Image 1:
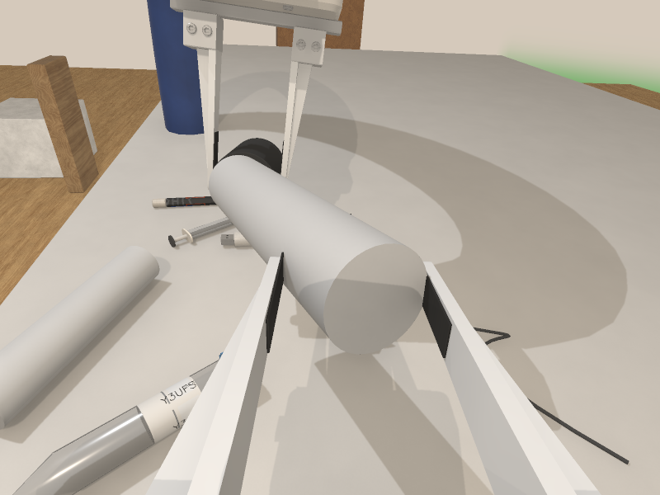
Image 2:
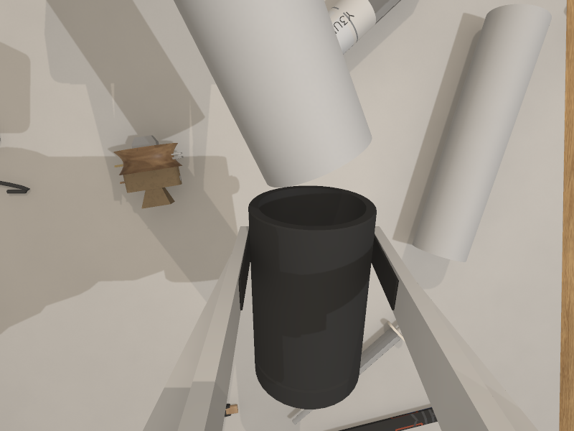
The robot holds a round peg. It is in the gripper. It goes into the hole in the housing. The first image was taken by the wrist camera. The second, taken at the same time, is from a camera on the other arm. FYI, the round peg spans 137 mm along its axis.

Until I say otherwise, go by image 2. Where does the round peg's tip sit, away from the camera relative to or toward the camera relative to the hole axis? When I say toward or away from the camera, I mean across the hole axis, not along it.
toward

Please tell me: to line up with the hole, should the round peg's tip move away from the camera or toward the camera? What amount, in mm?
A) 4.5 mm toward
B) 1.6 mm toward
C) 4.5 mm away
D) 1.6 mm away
C

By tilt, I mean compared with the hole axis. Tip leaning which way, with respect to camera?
Away from the camera.

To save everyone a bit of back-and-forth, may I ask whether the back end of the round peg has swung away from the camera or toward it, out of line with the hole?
Toward

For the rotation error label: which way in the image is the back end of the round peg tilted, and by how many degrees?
Left, 24.3°

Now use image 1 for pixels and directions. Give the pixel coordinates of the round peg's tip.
(238, 184)

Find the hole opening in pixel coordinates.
(243, 186)

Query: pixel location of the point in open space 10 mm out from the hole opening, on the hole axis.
(240, 190)

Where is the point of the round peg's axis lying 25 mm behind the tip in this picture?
(252, 195)

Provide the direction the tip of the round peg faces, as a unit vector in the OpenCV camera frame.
[-0.44, -0.35, 0.83]

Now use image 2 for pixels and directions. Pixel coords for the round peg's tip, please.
(316, 157)

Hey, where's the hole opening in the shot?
(311, 204)

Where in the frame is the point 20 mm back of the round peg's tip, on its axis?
(287, 89)

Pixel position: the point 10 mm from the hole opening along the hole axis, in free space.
(312, 172)

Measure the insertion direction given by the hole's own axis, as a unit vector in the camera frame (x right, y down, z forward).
[0.00, 0.92, 0.38]

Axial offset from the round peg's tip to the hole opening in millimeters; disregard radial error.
15.6 mm

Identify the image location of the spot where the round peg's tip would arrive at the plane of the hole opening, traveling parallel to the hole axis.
(314, 209)

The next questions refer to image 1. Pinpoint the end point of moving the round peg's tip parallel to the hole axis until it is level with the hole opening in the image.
(243, 178)
